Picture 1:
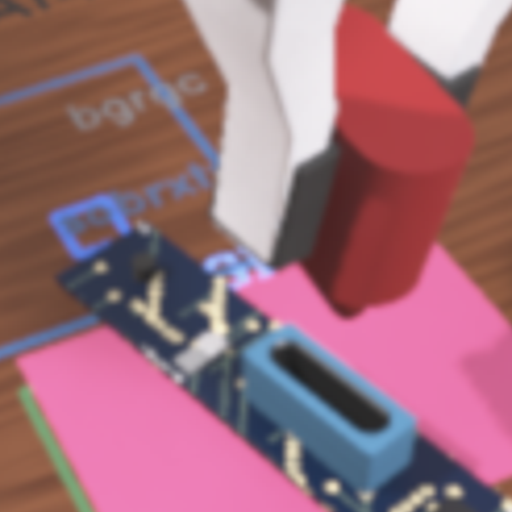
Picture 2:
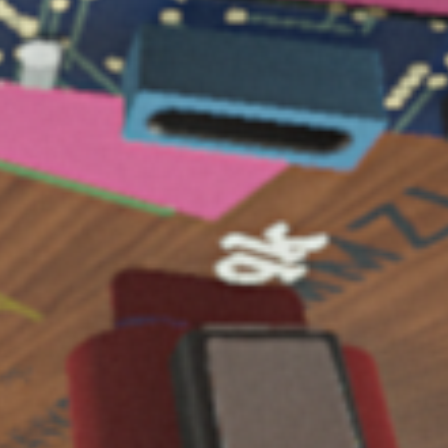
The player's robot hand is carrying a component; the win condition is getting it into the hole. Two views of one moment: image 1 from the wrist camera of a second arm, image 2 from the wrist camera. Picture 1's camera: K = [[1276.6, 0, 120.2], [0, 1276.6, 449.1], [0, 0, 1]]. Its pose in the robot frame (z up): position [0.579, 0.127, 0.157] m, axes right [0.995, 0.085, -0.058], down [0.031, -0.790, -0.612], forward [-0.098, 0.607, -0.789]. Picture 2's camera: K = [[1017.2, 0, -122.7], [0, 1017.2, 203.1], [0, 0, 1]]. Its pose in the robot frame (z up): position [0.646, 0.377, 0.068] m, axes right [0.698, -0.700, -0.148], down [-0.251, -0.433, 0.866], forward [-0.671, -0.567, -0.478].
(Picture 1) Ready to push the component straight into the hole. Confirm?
Not yet. Swing the component's back end 8.2° left and 2.2° away from the camera, pivoting on its leading end. Twist it 12.5° counterclockwise, as seen from its back end. Move the component 4.0 mm right and 4.2 mm towards the camera. Then push it straight in.
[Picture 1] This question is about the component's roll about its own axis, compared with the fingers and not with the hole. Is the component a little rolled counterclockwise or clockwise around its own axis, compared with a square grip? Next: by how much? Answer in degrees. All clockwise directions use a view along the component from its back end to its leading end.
clockwise, 12.5°
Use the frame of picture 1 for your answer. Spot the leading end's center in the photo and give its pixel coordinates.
(314, 267)
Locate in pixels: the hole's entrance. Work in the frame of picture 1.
(328, 385)
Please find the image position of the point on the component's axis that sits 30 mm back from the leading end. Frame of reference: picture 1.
(358, 122)
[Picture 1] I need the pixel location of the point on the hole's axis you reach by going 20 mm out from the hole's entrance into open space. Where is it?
(337, 303)
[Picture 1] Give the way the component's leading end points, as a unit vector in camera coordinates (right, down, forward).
[-0.08, 0.56, 0.82]
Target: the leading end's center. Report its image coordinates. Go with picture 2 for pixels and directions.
(205, 286)
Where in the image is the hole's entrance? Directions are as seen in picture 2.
(247, 132)
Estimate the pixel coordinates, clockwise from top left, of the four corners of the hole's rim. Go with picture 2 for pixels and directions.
(157, 107), (354, 132), (335, 156), (146, 132)
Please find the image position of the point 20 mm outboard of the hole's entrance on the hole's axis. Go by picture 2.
(252, 269)
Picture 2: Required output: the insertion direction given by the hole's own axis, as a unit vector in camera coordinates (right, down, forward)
[0.15, -0.87, 0.48]
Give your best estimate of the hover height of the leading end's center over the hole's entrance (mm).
23.4 mm
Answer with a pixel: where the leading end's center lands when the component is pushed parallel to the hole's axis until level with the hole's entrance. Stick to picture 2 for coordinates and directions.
(203, 124)
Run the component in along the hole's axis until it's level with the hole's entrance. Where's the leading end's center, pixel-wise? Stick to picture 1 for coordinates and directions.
(306, 365)
